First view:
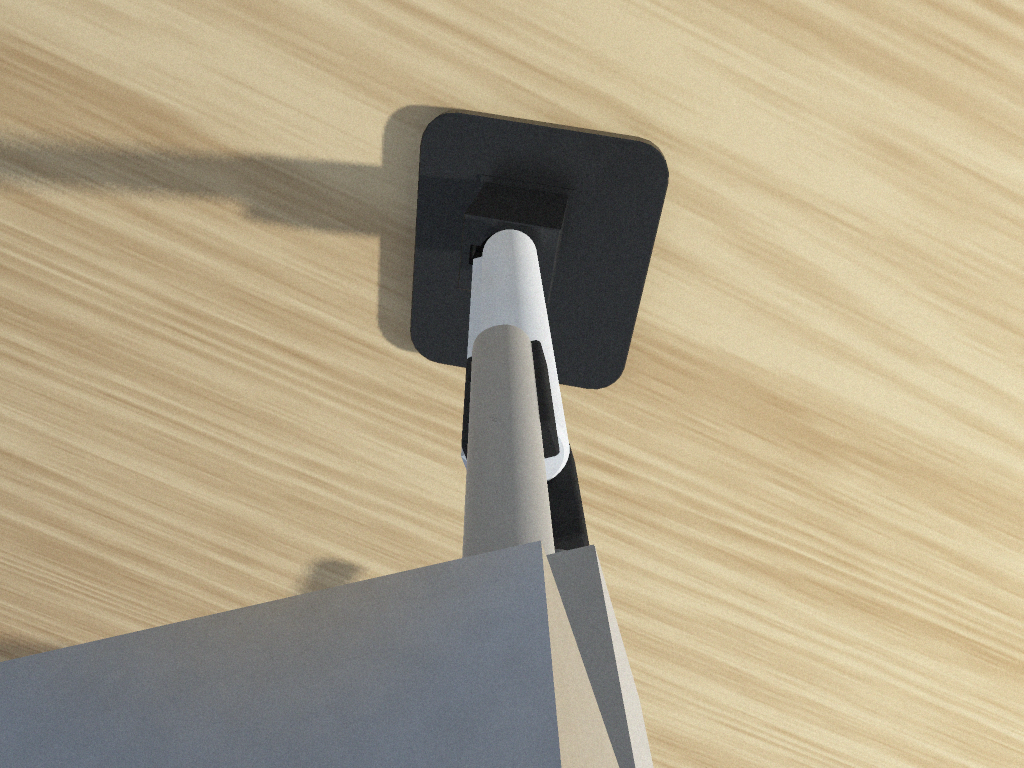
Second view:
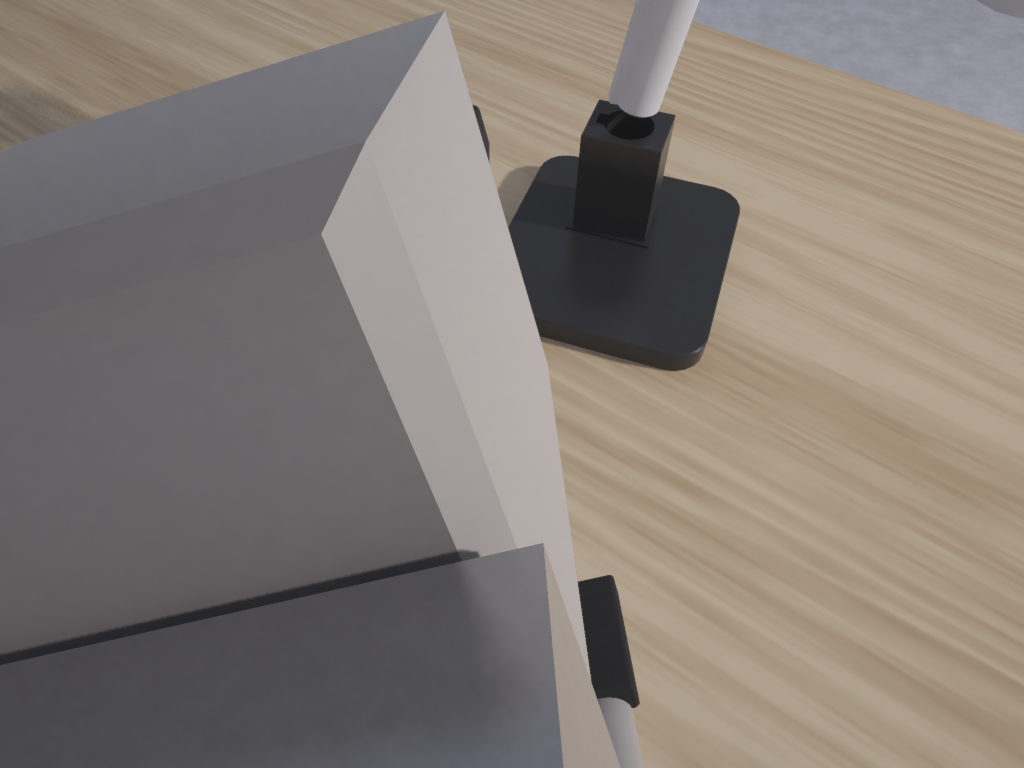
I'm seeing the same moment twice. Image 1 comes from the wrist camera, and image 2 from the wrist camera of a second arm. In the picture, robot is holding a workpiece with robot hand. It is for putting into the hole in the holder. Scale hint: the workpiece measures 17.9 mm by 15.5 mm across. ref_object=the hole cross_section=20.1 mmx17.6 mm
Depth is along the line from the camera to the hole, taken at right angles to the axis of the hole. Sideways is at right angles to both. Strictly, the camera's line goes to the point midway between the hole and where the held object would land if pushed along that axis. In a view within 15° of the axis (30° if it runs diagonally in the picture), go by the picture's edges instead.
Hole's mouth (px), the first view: (507, 260)
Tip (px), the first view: (509, 254)
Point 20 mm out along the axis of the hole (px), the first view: (497, 285)
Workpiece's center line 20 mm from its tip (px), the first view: (511, 281)
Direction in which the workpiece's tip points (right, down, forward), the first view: [-0.03, -0.51, 0.86]
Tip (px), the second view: (636, 104)
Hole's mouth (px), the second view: (629, 124)
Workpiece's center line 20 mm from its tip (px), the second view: (654, 51)
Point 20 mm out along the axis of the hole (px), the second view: (637, 70)
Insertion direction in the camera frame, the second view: [-0.01, 0.60, 0.80]
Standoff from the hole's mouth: 6 mm
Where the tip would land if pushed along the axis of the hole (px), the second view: (634, 118)
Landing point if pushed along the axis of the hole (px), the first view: (512, 248)
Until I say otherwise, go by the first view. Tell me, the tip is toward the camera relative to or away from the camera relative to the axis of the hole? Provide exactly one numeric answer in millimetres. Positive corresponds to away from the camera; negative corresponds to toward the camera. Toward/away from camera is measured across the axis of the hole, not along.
-4
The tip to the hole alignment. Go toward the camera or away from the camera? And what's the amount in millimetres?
4 mm away
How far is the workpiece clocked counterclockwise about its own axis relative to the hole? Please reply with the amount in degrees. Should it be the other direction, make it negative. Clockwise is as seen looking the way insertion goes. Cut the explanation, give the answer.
23
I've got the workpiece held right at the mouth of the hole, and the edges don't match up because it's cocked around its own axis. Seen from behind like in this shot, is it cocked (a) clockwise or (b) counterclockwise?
b
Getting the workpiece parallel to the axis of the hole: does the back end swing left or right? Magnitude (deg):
9° left
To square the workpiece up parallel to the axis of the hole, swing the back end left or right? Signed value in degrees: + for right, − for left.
-9
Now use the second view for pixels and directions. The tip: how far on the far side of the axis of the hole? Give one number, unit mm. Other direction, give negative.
4
